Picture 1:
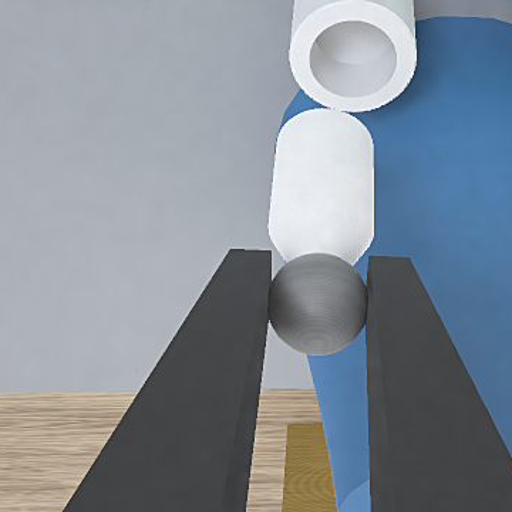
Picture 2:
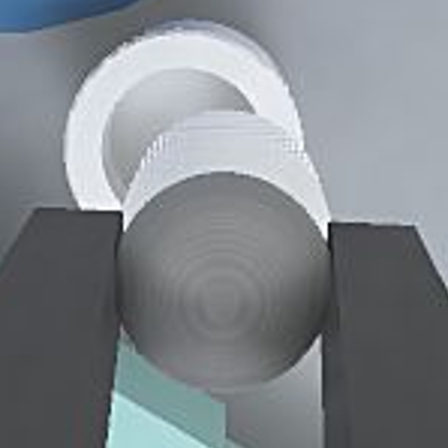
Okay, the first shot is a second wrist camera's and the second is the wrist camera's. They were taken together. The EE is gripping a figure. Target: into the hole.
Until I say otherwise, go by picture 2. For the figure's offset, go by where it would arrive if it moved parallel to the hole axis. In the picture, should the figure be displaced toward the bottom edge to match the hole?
No
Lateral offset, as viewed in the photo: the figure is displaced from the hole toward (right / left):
Right
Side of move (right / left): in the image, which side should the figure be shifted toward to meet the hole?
Left
